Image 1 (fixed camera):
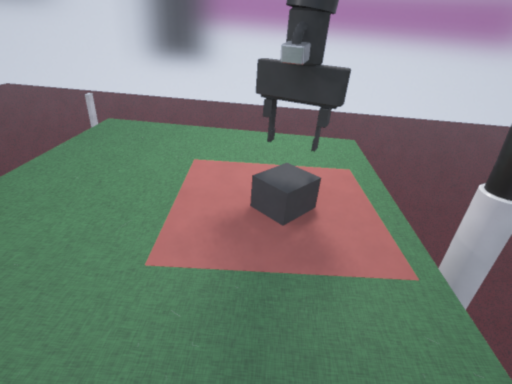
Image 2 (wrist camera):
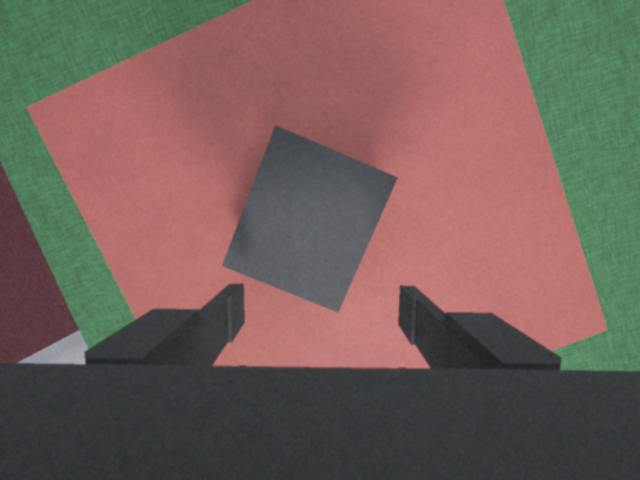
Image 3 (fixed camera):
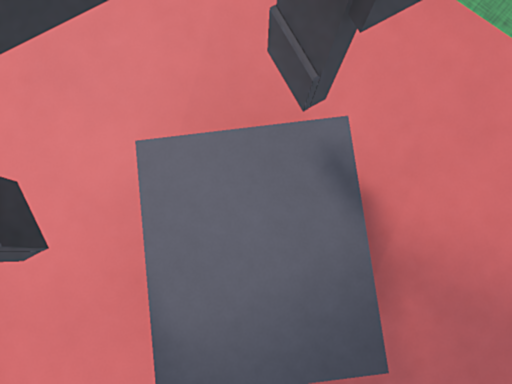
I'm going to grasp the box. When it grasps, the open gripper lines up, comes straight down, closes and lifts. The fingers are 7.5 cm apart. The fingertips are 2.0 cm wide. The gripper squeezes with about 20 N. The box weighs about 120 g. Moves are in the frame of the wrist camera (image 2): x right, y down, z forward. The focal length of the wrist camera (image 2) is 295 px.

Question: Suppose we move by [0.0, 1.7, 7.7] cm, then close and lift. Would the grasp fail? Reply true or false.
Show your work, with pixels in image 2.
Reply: Open fingertips: [270, 304] and [371, 305]
Their height above the table: 3.4 cm
Way in: clear.
The fingers overlap it by 2.9 cm from their tips.
They only catch its edge, so the first finger pushes it aside.
Answer: true

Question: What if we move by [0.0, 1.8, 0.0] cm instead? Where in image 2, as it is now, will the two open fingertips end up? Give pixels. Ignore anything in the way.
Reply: [244, 340] and [398, 342]

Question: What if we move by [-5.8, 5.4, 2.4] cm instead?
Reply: [153, 388] and [284, 390]

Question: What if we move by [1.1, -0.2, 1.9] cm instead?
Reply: [273, 292] and [409, 294]

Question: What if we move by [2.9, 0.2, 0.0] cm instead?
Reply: [305, 307] and [458, 309]
